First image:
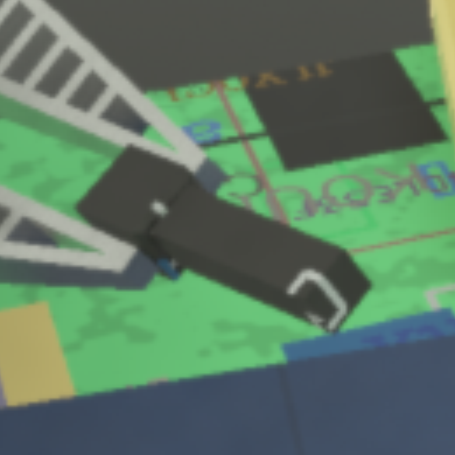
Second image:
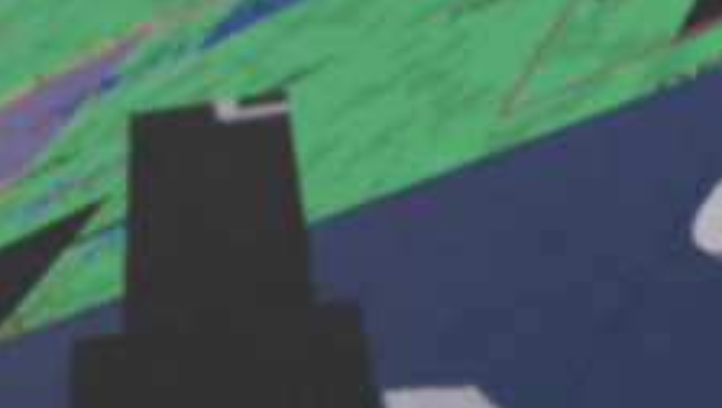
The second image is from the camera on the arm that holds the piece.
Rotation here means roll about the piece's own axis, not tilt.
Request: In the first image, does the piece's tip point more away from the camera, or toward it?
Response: Toward

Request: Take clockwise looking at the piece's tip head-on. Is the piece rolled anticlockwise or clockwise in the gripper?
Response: Clockwise

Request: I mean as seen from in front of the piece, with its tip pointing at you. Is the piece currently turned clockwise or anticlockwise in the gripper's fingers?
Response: Clockwise
